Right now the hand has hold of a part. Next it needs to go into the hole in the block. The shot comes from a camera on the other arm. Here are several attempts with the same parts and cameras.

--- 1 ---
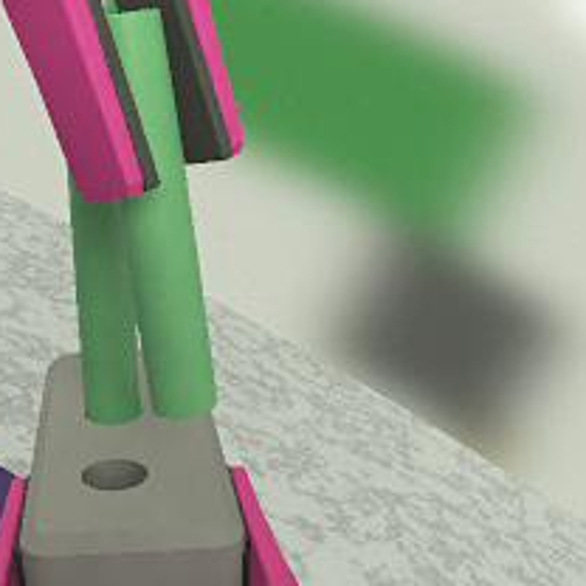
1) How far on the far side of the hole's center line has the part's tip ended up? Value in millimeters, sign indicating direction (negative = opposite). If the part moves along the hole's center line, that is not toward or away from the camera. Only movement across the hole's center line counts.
1
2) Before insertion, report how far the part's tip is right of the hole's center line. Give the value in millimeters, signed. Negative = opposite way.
11
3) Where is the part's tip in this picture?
[184, 404]
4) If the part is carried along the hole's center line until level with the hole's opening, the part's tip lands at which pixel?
[185, 468]
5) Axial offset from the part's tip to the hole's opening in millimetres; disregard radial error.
11 mm

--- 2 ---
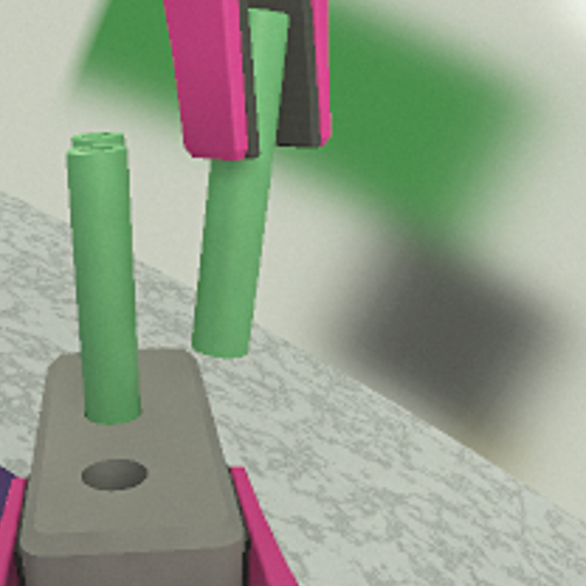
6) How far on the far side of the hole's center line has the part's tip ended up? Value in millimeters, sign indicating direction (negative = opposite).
23
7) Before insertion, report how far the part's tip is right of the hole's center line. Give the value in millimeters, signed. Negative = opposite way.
18
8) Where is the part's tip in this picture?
[219, 348]
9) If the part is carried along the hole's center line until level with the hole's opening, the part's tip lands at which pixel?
[220, 411]
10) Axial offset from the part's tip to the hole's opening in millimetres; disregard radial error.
12 mm

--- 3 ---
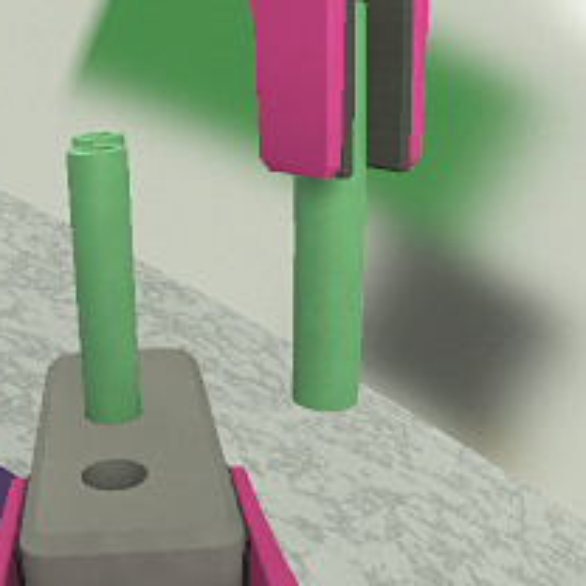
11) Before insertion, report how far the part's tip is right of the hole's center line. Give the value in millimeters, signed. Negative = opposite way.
33
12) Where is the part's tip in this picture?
[324, 397]
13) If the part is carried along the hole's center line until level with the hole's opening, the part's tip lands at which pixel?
[320, 469]
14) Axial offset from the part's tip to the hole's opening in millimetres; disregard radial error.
12 mm

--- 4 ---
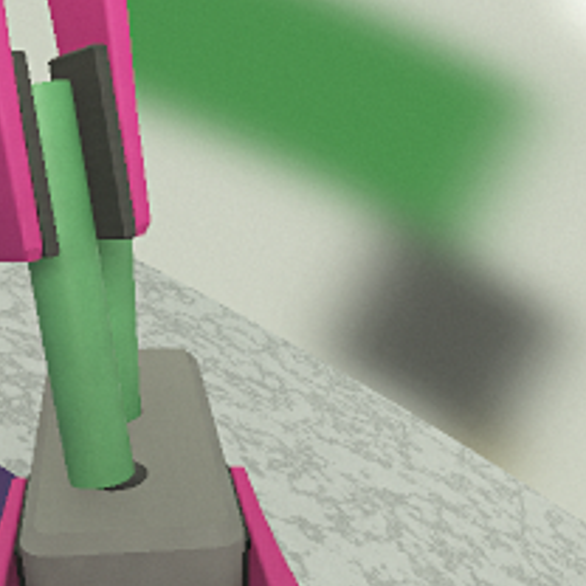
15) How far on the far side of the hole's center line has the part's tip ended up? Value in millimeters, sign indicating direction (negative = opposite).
-4
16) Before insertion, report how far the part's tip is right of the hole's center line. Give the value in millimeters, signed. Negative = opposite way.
-2
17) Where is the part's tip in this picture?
[101, 475]
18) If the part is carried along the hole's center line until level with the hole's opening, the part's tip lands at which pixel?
[102, 488]
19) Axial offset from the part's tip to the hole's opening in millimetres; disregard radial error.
2 mm

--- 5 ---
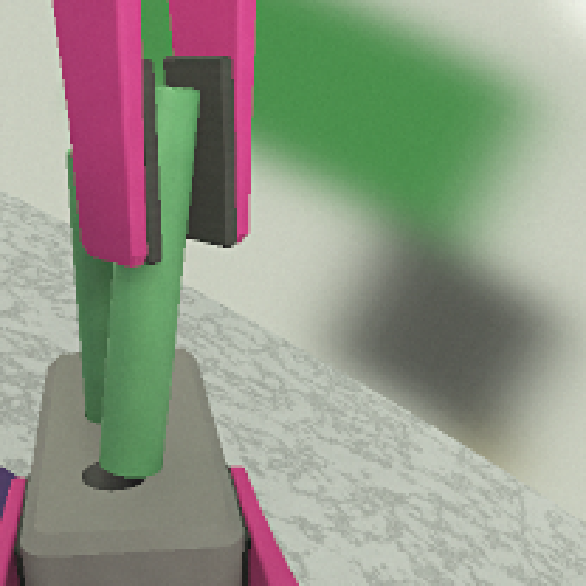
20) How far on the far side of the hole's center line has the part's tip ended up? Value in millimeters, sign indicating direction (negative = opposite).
2
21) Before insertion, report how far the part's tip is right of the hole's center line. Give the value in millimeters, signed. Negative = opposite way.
3
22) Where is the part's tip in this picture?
[130, 463]
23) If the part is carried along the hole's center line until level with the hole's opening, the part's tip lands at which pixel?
[131, 467]
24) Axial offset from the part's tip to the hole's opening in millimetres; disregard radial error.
1 mm

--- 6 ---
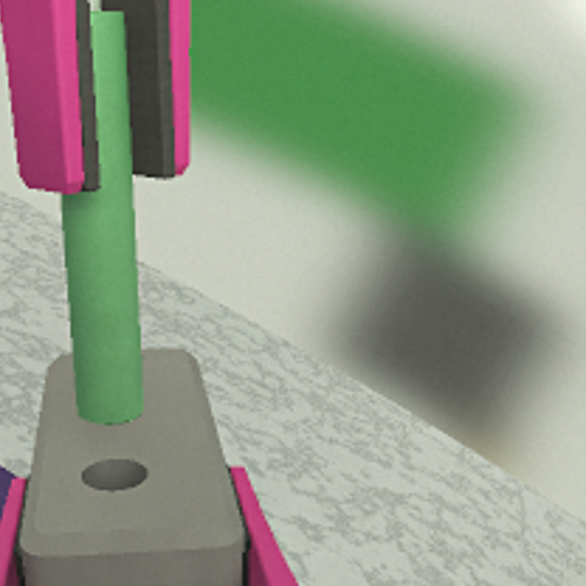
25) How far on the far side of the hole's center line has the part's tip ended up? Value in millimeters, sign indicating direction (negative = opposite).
0
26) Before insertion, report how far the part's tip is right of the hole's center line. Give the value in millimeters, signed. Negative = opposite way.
0
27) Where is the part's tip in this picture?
[110, 409]
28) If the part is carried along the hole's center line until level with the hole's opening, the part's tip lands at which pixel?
[114, 474]
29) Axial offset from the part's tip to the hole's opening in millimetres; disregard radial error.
11 mm

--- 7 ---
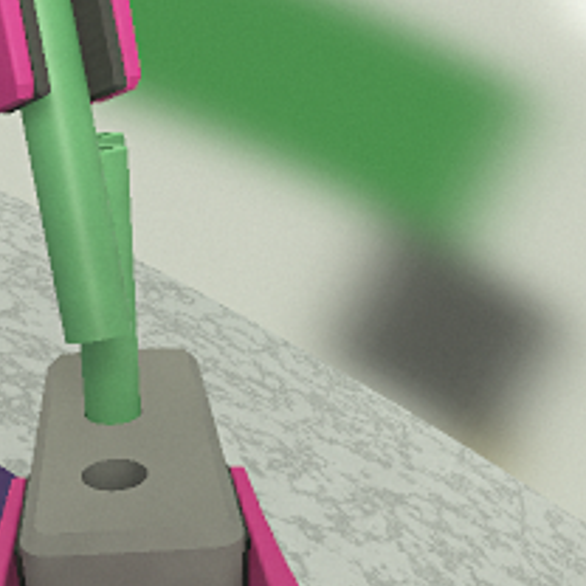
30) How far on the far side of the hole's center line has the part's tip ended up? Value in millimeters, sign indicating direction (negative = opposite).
1
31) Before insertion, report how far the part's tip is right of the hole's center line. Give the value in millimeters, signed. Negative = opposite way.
-1
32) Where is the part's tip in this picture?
[99, 336]
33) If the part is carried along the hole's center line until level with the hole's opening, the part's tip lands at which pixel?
[108, 470]
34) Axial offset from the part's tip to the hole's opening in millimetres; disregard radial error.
23 mm

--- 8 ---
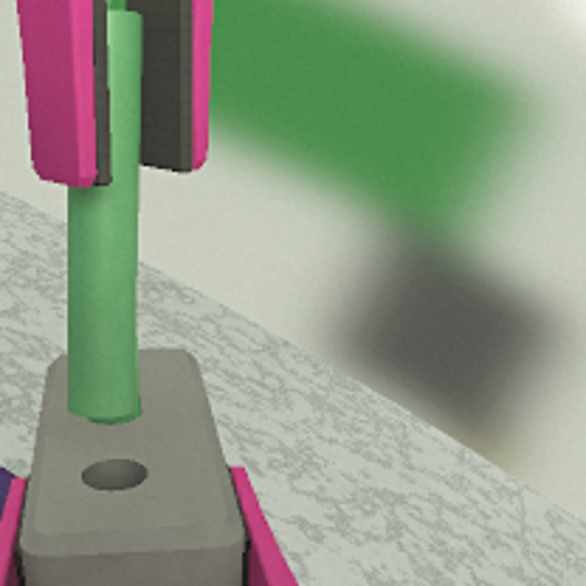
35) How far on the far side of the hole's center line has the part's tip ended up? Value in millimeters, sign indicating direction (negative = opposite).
0
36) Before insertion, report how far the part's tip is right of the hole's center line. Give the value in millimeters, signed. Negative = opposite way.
-1
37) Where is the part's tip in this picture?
[100, 408]
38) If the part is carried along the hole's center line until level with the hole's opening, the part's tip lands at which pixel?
[105, 475]
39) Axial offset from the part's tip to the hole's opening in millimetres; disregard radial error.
12 mm
